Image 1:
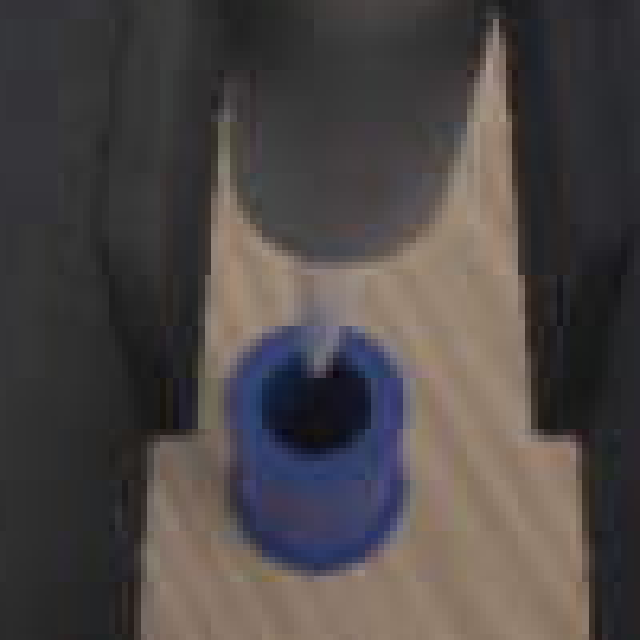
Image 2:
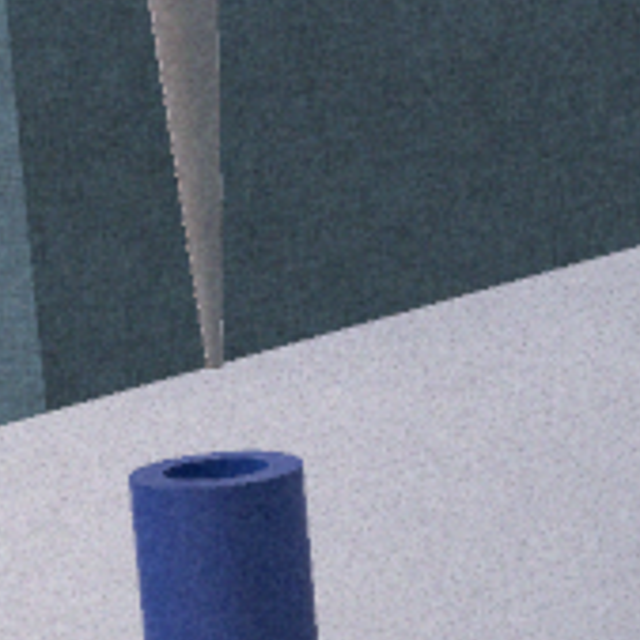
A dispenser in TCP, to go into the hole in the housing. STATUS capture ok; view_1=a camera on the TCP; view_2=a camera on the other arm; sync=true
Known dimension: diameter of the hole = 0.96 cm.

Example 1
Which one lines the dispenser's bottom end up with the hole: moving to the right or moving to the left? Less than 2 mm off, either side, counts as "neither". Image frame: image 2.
neither
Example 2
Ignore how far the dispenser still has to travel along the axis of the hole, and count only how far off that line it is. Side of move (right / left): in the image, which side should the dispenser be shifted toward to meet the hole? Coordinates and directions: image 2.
Left
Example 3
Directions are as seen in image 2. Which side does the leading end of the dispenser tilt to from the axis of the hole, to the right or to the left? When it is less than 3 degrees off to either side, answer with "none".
none
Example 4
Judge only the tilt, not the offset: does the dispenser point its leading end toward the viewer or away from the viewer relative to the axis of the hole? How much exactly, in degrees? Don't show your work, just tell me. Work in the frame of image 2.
away, 3 degrees
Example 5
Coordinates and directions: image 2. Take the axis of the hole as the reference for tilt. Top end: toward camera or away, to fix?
away
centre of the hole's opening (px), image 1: (316, 404)
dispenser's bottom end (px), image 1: (316, 366)
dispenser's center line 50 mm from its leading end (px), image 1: (346, 107)
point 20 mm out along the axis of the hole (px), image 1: (315, 347)
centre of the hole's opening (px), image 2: (215, 469)
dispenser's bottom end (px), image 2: (215, 367)
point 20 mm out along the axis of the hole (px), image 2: (195, 251)
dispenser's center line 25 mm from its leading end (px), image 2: (191, 92)
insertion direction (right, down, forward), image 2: [0.09, 0.98, 0.17]
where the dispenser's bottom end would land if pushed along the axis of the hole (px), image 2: (224, 469)
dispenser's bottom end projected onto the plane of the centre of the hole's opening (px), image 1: (316, 392)
